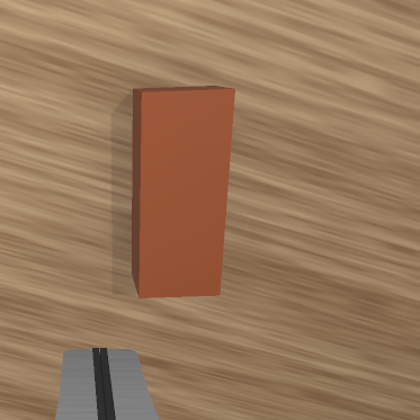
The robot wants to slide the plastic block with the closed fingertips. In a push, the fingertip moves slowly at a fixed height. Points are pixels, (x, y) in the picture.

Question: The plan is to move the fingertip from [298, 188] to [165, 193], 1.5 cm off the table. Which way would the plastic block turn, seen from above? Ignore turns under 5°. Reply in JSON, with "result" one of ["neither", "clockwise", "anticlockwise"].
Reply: {"result": "neither"}
